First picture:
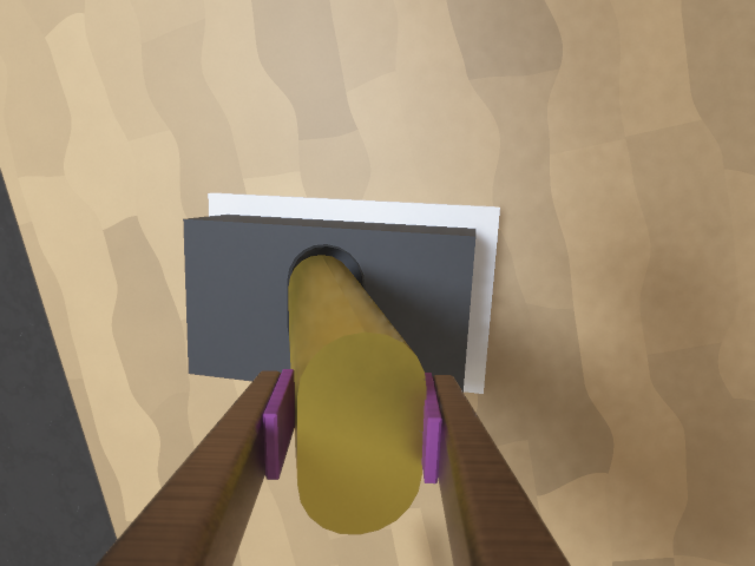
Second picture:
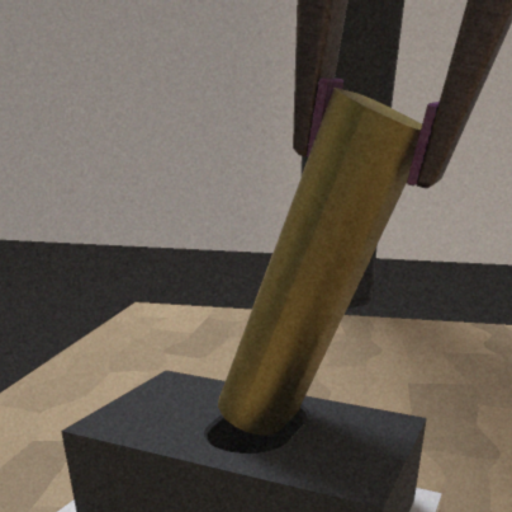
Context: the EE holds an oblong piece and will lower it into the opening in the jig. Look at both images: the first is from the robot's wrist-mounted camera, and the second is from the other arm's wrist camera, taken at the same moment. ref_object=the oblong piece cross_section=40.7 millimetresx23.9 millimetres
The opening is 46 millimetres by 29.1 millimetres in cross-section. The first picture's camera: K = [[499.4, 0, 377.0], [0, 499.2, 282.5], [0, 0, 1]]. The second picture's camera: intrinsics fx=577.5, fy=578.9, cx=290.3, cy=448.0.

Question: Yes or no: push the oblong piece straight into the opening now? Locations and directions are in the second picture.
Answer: No. Swing the oblong piece's rear end 19.7 deg left and 9.2 deg to the far side, pivoting on its tip. Then guide it straight in.
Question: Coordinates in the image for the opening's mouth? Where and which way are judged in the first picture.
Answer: (325, 305)
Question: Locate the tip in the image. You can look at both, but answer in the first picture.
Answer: (321, 309)
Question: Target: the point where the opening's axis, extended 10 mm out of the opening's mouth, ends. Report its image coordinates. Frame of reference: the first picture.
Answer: (317, 311)
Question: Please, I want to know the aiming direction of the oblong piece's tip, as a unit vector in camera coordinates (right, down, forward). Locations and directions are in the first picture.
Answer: [-0.19, -0.19, 0.96]
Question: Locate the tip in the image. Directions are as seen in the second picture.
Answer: (261, 403)
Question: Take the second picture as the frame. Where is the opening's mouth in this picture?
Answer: (258, 422)
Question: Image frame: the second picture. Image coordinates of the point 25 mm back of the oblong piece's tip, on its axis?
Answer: (286, 344)
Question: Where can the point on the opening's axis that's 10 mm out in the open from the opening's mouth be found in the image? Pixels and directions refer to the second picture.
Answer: (258, 397)
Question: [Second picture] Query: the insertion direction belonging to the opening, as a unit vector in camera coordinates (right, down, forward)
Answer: [-0.02, 0.88, 0.48]
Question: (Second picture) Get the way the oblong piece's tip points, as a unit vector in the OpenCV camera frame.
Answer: [-0.36, 0.75, 0.56]
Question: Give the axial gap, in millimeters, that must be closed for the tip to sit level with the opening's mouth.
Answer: 7 mm
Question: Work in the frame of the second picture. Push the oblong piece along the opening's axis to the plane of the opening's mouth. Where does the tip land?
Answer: (261, 422)
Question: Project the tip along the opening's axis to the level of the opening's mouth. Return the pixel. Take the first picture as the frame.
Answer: (326, 304)
